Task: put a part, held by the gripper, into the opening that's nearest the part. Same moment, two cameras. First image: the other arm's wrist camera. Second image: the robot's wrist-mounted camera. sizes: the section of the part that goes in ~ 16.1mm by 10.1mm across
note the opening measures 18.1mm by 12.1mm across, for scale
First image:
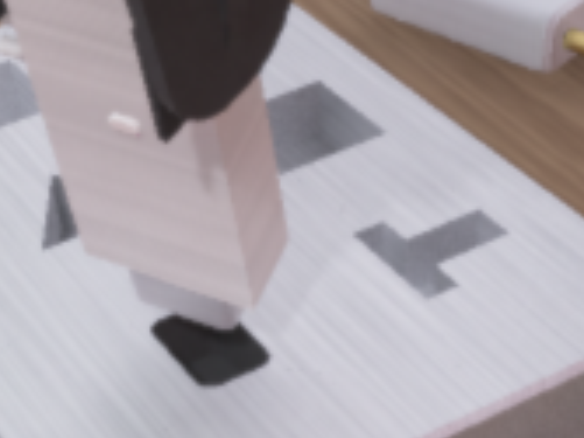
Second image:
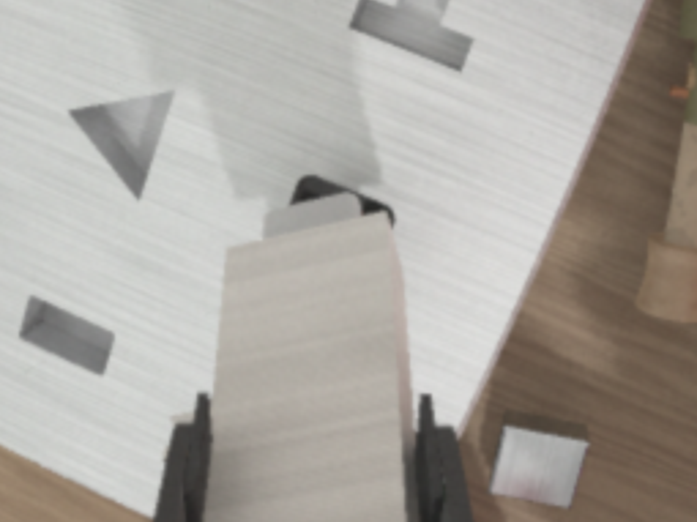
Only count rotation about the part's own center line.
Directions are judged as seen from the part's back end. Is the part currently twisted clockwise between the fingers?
No
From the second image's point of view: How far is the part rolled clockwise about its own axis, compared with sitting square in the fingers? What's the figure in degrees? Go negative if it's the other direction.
-15
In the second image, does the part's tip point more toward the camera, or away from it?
Away
